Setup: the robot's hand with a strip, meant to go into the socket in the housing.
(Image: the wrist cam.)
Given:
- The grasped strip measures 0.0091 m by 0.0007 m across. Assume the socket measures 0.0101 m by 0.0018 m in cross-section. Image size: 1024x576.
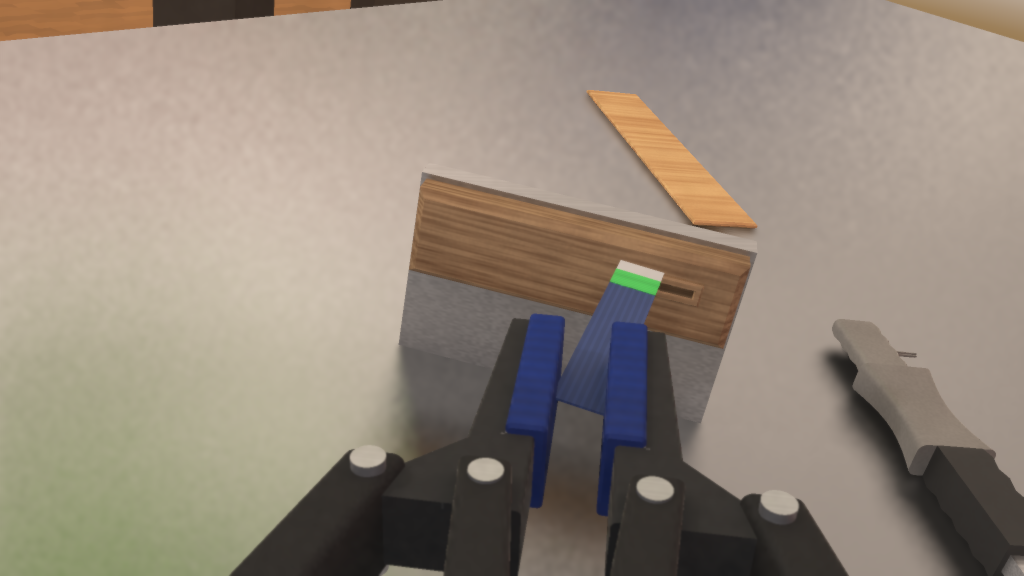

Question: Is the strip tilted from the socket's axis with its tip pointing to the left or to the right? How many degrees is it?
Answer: Right, 6.4 degrees

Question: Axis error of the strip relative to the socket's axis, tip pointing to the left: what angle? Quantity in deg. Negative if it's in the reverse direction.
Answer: -6.4

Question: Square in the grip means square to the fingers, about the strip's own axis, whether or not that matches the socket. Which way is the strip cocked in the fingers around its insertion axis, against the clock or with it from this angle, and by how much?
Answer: With the clock, 7.7°

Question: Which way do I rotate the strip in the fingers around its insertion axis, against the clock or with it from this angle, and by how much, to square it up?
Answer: Against the clock, 7.7°

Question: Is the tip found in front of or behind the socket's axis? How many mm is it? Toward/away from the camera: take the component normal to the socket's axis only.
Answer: In front, 7.4 mm
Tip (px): (642, 267)
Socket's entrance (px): (669, 289)
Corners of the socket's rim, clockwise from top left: (646, 280), (693, 292), (691, 299), (644, 287)
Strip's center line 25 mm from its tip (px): (615, 326)
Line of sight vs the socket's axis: 27.3 degrees
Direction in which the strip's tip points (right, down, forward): [0.30, -0.43, 0.85]

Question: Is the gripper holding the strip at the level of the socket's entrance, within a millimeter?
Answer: No
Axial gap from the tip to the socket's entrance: 6.7 mm
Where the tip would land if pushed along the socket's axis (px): (644, 253)
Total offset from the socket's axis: 9.6 mm
